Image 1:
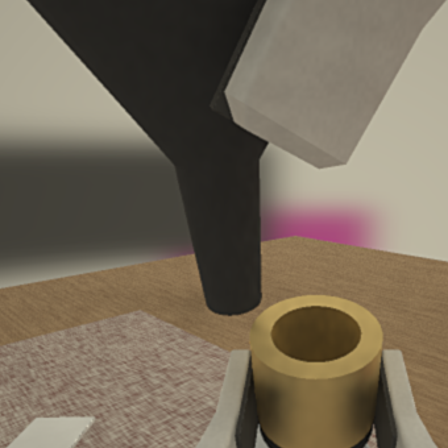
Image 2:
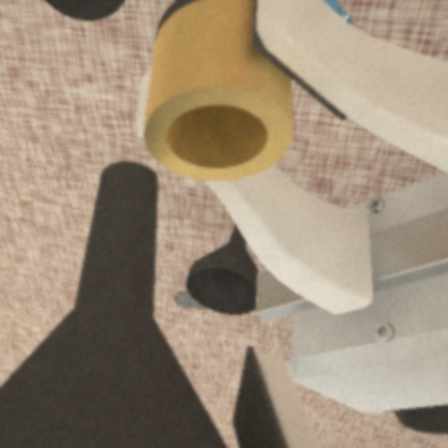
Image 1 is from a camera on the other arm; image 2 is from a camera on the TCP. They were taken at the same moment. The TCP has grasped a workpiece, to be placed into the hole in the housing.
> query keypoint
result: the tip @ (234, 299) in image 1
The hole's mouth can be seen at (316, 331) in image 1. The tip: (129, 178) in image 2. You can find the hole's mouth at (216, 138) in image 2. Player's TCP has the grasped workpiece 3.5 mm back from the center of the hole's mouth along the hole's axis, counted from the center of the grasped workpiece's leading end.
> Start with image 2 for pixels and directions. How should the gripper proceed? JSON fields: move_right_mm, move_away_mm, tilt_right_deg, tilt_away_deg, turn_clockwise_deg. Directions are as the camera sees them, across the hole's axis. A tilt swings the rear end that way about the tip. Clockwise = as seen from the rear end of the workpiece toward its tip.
{"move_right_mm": 14.2, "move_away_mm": -8.5, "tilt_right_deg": -1, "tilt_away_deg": 0, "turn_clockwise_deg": 0}
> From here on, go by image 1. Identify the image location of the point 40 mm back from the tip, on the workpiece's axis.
(205, 64)
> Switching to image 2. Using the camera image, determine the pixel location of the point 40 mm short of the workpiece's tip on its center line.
(103, 397)
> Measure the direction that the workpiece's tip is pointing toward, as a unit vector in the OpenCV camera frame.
[0.13, -0.89, 0.43]
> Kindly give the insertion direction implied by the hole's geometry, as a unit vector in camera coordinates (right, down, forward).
[0.14, -0.89, 0.43]
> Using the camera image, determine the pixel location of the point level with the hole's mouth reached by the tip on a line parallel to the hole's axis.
(131, 162)
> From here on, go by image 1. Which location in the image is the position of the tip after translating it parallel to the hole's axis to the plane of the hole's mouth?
(235, 314)
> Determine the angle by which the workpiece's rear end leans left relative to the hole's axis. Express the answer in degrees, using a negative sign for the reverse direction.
0
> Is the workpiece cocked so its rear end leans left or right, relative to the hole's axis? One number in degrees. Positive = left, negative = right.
0
